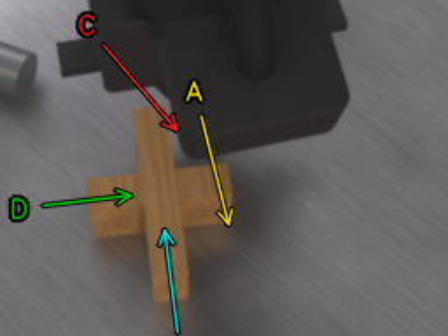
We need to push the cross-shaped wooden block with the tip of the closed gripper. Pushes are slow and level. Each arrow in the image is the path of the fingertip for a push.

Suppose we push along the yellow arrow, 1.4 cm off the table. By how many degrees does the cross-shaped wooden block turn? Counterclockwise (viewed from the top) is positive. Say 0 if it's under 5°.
-37
